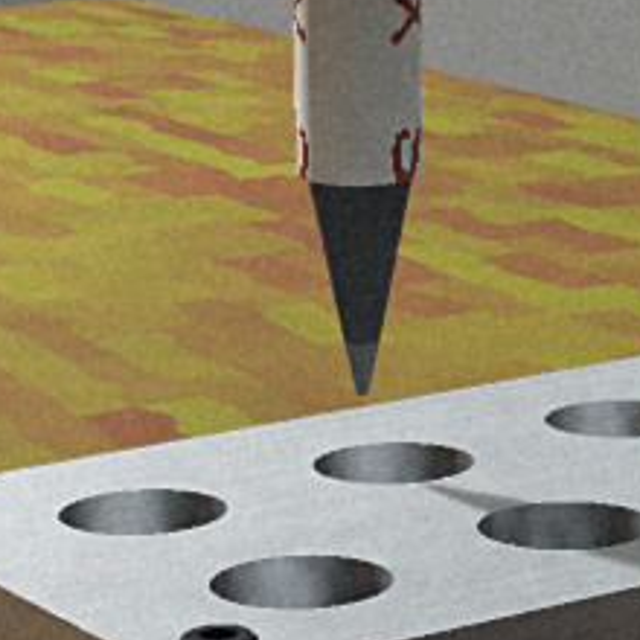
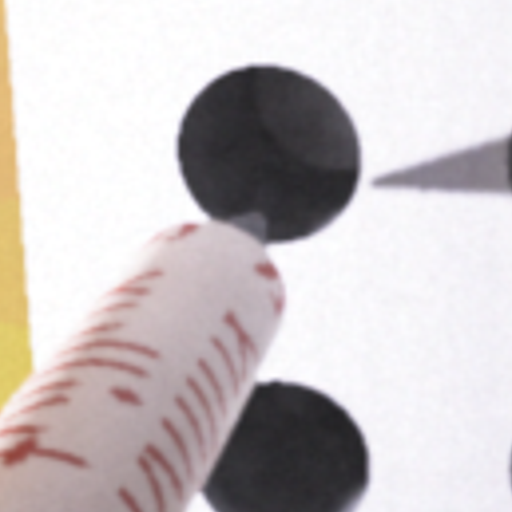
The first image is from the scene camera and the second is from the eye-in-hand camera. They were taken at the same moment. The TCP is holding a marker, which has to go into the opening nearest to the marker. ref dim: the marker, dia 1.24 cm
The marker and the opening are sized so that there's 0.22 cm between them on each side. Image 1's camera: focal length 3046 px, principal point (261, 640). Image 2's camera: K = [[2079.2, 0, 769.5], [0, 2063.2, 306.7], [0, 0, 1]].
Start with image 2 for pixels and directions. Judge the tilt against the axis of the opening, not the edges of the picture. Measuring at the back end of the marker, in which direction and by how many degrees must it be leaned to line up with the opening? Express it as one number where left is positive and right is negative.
+3°

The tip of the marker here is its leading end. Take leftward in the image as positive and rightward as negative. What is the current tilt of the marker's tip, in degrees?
3°

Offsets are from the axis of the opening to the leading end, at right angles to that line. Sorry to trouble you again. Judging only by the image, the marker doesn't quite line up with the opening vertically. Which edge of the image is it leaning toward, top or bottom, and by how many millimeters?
Bottom, 4 mm

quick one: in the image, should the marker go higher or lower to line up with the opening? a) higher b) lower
a
